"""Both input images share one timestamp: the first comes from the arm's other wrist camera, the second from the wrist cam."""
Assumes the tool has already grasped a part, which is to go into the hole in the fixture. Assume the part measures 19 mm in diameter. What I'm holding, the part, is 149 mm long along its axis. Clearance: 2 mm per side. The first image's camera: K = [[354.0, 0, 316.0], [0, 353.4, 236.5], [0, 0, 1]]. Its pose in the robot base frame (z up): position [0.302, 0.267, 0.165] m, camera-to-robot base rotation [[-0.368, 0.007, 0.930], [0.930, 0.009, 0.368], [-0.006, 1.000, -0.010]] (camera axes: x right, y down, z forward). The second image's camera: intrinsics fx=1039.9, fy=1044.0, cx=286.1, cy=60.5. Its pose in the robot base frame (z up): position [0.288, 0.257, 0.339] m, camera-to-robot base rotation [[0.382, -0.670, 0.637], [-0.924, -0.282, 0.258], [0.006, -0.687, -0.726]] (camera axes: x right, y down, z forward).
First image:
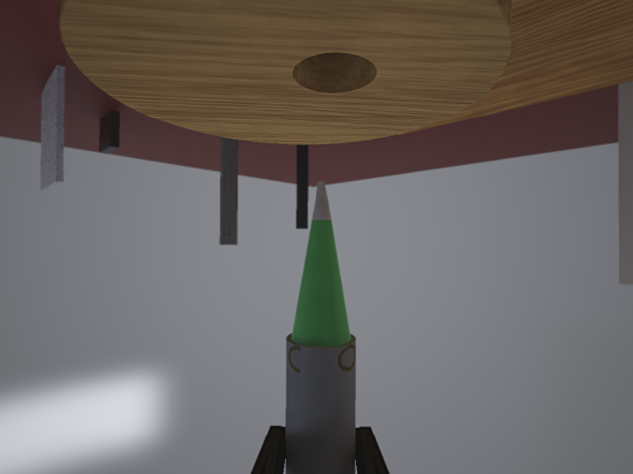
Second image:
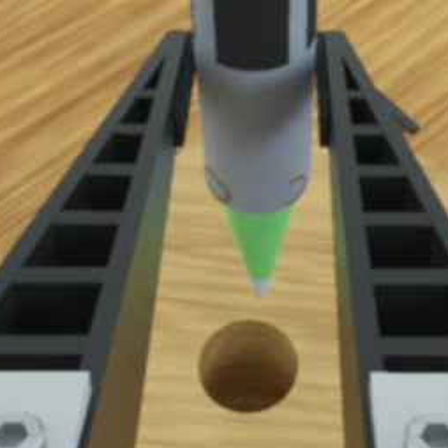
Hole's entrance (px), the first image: [334, 75]
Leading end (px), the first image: [321, 181]
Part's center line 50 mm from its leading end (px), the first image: [320, 365]
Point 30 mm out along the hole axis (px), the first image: [333, 184]
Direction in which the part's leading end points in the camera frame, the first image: [0.01, -1.00, 0.01]
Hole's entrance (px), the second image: [248, 365]
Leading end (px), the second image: [260, 296]
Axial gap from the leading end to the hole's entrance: 29.1 mm
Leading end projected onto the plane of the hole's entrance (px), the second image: [262, 363]
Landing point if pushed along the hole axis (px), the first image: [322, 75]
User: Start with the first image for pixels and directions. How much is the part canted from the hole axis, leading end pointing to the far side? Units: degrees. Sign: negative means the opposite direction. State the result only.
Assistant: 0.0
